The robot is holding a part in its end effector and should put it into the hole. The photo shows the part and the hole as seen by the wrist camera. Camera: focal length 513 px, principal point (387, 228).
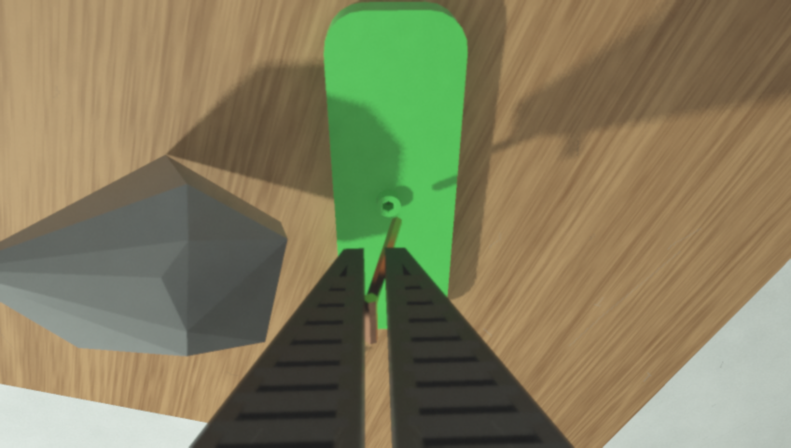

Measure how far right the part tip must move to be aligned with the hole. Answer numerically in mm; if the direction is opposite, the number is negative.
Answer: -2
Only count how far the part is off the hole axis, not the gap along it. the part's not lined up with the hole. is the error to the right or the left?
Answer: to the right
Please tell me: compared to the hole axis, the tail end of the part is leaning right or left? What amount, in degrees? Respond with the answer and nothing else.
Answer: 13° left
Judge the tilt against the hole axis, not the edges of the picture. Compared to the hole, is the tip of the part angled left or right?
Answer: Right.
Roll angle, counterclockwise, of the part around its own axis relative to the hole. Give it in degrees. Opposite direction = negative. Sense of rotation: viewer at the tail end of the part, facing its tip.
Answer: 0
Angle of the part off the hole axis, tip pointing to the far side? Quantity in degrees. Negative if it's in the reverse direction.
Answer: 0
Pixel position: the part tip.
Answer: (397, 220)
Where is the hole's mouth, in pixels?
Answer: (388, 206)
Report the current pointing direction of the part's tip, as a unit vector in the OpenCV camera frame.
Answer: [0.19, -0.56, 0.80]
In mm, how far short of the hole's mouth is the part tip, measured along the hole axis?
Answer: 8 mm
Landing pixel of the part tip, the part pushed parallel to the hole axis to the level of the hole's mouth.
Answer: (395, 206)
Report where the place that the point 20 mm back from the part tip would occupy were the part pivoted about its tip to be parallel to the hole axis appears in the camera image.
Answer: (401, 266)
